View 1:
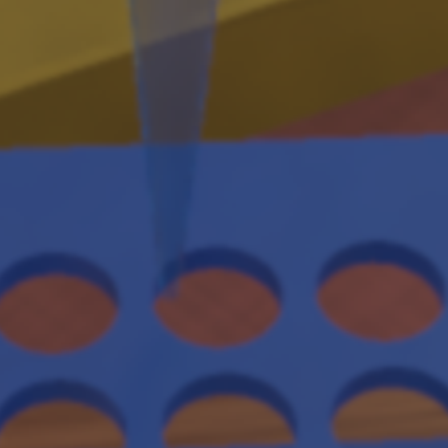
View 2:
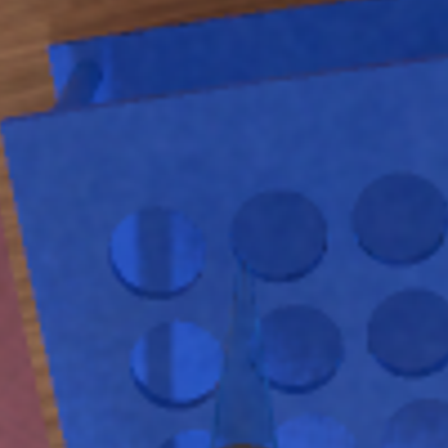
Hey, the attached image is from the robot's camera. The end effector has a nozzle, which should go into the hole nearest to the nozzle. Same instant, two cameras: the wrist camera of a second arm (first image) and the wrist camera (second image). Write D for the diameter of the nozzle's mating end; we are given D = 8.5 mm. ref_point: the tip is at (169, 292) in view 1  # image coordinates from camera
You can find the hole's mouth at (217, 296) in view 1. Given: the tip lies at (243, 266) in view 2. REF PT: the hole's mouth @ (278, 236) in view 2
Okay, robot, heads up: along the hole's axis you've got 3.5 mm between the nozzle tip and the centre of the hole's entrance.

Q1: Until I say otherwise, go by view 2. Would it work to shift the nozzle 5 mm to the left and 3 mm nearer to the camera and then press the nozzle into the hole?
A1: No. That move goes the wrong way. Tilt the nozzle's tail end 8° nearer to the camera, pivoting on its tip. Shift the nozzle 5 mm to the right and 3 mm nearer to the camera. Then slide it straight in.
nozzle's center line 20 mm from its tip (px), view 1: (170, 167)
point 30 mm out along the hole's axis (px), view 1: (227, 69)
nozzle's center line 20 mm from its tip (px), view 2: (243, 339)
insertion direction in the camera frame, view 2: [-0.03, -0.43, 0.90]
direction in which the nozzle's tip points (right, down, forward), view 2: [-0.04, -0.55, 0.84]
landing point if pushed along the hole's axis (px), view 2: (244, 258)
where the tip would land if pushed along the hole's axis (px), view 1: (168, 316)
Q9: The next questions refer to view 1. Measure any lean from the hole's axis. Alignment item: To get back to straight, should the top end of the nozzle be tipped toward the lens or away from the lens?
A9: The top end should be tipped 8° away from the lens.
